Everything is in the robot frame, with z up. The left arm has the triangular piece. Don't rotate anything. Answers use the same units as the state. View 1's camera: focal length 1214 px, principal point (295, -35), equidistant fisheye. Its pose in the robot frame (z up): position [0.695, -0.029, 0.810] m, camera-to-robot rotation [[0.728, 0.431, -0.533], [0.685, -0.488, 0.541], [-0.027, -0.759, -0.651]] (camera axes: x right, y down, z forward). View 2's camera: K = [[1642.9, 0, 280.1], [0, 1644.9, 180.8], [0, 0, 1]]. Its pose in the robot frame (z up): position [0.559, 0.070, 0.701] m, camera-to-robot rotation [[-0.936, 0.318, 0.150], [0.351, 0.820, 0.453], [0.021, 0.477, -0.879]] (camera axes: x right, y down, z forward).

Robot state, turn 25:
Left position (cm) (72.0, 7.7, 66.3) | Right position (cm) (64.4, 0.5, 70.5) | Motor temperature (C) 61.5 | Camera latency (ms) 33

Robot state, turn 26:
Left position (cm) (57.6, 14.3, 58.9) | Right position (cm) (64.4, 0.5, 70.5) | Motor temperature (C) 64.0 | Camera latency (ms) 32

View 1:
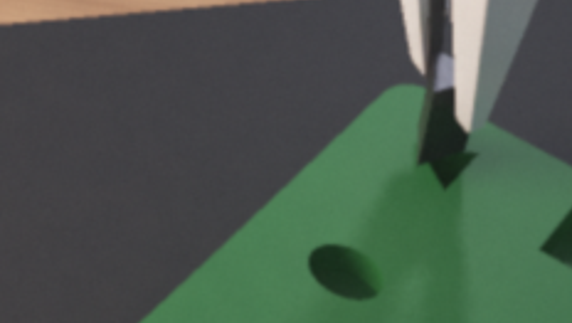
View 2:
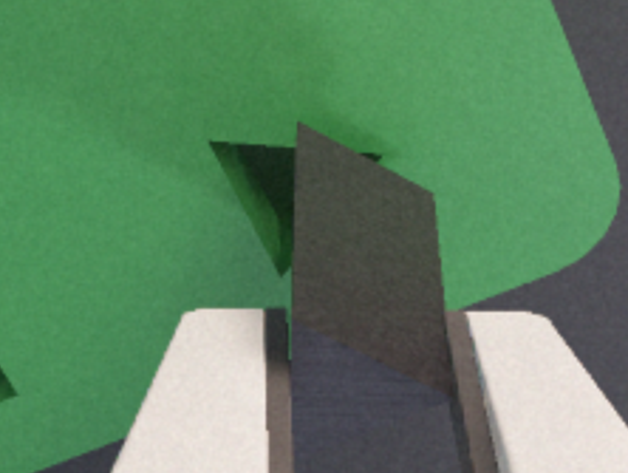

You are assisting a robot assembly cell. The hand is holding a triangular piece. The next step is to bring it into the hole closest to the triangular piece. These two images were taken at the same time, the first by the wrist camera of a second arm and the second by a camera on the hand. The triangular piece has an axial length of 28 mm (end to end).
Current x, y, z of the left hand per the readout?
(57.6, 14.3, 58.9)
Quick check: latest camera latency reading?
32 ms
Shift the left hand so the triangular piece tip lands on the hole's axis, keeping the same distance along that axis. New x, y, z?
(58.1, 14.3, 58.9)
